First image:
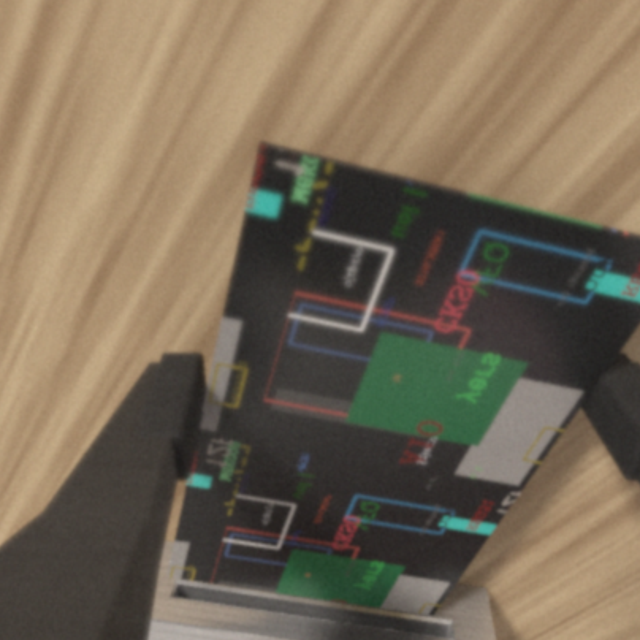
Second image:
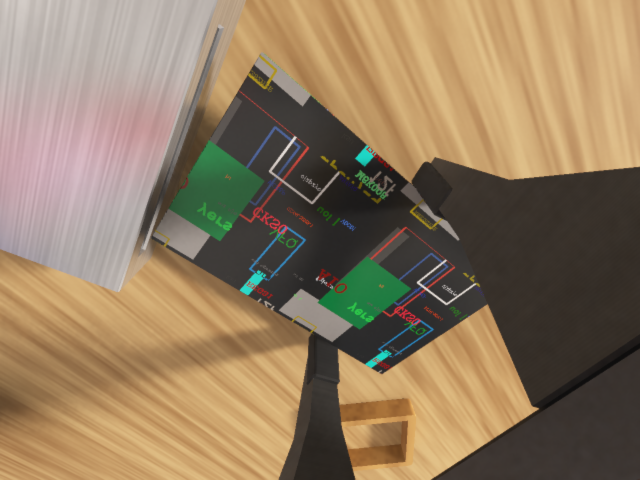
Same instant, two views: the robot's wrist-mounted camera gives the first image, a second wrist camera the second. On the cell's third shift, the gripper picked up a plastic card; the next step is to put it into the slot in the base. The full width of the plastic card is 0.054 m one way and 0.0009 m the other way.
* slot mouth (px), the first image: (311, 609)
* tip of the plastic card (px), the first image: (303, 595)
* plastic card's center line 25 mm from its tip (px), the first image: (339, 517)
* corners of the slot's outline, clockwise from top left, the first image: (177, 582), (450, 623), (452, 637), (173, 595)
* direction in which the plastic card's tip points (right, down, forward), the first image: [-0.24, 0.80, 0.55]
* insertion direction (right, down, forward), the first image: [-0.08, 0.84, 0.54]
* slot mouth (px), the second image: (175, 157)
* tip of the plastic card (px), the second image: (197, 159)
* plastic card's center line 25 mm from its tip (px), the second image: (285, 221)
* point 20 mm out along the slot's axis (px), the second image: (256, 197)
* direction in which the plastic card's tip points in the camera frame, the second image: [-0.78, -0.55, -0.30]
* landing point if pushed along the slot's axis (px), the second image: (177, 149)
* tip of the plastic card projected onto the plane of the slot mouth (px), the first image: (302, 608)
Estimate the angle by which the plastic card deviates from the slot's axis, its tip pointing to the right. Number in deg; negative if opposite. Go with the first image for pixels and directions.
-10
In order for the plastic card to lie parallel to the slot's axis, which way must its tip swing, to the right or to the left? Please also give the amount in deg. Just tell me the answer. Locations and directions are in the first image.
10° right
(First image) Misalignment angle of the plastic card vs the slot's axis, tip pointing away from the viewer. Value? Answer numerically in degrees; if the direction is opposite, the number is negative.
0
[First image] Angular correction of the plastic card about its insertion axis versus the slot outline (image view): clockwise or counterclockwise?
clockwise
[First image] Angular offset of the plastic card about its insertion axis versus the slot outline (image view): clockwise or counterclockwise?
counterclockwise
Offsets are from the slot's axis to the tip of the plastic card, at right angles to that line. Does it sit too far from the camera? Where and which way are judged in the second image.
No.
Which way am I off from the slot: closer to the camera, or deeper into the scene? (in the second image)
Closer to the camera.
